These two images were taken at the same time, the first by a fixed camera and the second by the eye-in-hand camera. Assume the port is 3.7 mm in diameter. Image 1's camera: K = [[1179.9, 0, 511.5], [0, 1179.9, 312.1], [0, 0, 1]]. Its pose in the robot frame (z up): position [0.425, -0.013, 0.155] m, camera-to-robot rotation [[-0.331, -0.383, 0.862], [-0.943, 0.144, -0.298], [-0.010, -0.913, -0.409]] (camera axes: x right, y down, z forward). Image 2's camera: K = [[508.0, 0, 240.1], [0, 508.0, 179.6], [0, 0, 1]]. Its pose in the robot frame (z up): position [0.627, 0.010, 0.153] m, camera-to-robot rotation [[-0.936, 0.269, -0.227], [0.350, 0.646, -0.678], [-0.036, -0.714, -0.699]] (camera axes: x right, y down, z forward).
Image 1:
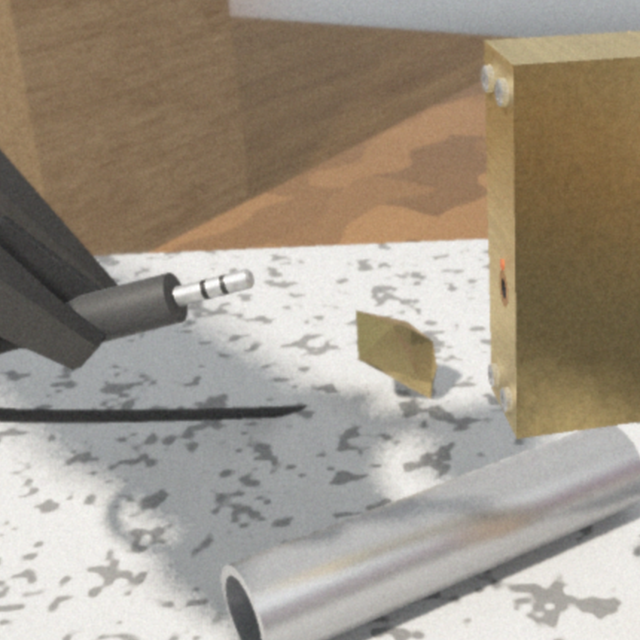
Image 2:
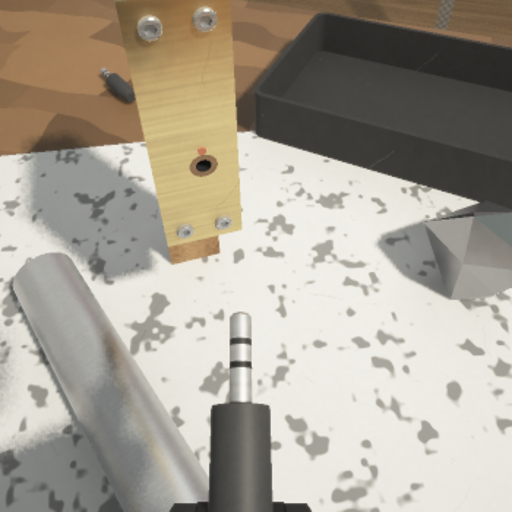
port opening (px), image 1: (503, 288)
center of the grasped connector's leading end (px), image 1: (251, 277)
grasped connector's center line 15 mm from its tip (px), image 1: (170, 298)
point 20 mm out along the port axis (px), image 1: (392, 300)
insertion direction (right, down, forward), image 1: [0.97, -0.11, 0.22]
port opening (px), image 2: (203, 165)
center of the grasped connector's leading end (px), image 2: (240, 313)
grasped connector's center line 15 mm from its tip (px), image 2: (240, 413)
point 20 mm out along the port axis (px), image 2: (224, 228)
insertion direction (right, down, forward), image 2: [-0.26, -0.67, 0.70]
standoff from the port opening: 43 mm
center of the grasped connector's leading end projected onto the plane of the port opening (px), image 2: (189, 149)
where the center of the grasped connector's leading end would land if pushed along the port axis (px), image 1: (499, 252)
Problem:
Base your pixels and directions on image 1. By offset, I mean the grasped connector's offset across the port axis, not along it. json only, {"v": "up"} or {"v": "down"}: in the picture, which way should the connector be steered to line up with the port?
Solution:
{"v": "down"}
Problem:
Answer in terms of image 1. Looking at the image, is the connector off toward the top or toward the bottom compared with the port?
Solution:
It's off toward the top of the image.
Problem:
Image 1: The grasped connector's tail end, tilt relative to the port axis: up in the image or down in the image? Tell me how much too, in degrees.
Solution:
8.1 degrees down
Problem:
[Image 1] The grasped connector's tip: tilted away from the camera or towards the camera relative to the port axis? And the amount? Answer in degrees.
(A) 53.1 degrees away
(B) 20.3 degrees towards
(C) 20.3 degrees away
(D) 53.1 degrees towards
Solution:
B
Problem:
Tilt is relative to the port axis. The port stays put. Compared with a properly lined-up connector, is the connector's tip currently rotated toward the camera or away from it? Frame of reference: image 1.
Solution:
The tip is rotated 20.3° toward the camera.
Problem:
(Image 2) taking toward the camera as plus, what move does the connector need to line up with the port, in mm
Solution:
-6 mm
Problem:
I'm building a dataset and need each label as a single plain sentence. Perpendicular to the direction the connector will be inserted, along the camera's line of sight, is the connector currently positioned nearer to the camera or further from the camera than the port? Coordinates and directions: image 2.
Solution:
It is positioned nearer to the camera.
